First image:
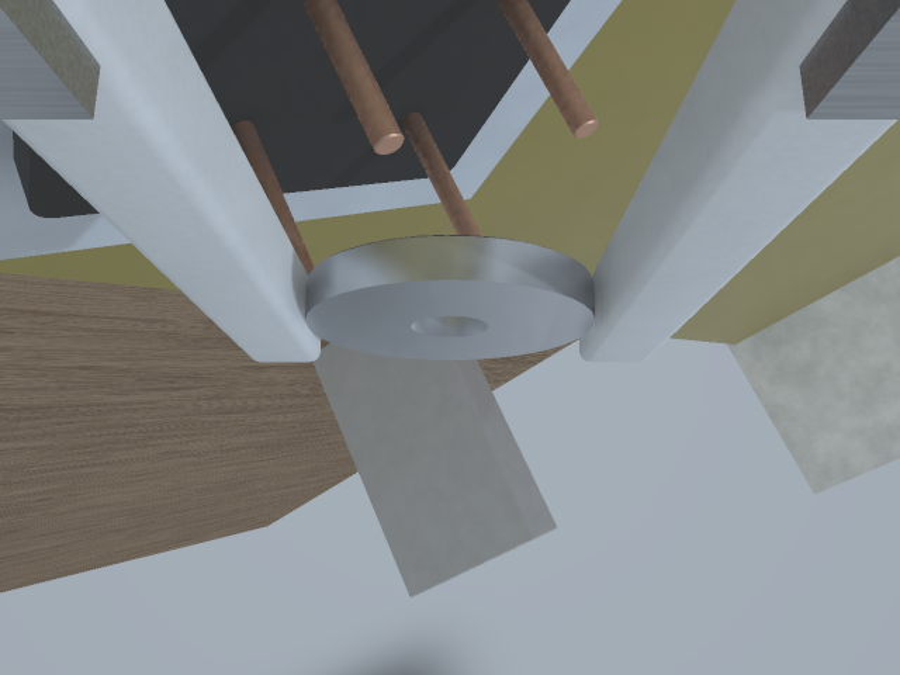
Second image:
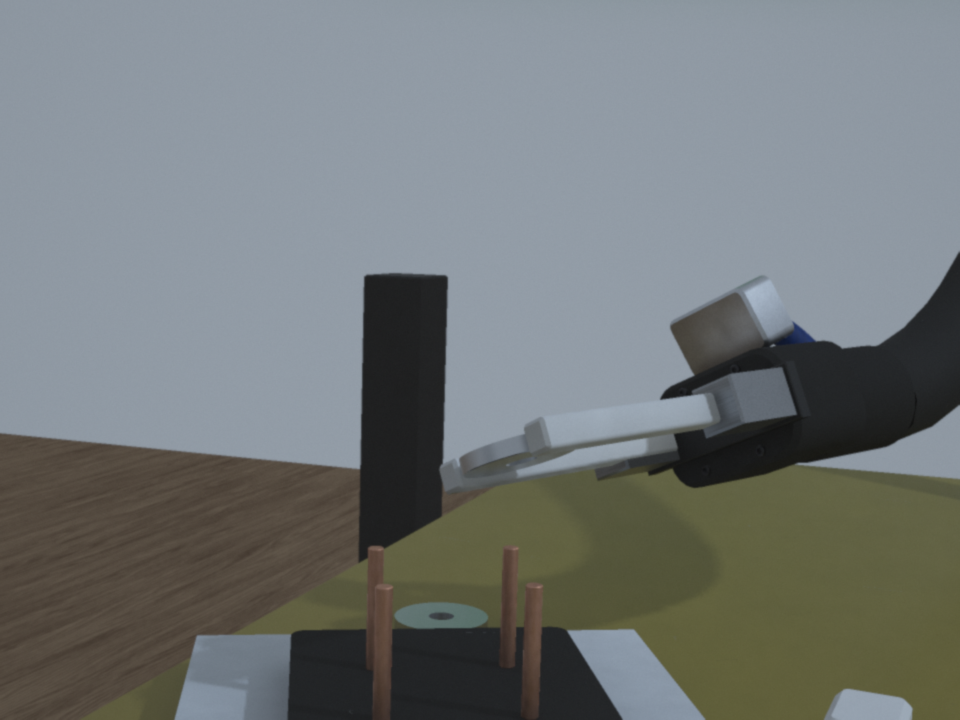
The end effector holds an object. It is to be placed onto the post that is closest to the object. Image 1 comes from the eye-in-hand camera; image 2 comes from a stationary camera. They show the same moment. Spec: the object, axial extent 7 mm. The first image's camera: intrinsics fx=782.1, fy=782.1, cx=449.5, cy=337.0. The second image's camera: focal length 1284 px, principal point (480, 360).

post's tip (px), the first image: (389, 145)
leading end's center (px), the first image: (450, 288)
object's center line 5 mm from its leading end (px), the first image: (450, 317)
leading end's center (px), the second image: (521, 461)
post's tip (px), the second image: (510, 546)
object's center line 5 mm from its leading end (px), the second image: (518, 449)
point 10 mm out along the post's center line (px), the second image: (511, 521)
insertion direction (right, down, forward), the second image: [-0.03, 0.99, 0.11]
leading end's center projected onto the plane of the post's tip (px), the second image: (518, 543)
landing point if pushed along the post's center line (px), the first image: (374, 133)
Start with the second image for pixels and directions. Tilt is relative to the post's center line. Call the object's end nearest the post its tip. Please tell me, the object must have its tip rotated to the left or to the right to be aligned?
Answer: To the left.
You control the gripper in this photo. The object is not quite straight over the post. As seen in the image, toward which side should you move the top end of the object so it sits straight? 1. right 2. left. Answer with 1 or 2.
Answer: 1
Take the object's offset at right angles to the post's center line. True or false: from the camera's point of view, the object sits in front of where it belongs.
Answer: False
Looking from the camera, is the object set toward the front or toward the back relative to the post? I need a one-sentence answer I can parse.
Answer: It is set toward the back.
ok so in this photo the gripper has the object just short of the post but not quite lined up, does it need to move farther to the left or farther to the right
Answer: farther to the left
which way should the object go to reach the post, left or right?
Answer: left
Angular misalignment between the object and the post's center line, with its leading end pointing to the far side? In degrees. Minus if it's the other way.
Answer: -18
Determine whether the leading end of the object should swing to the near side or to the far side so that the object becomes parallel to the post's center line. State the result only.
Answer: far side
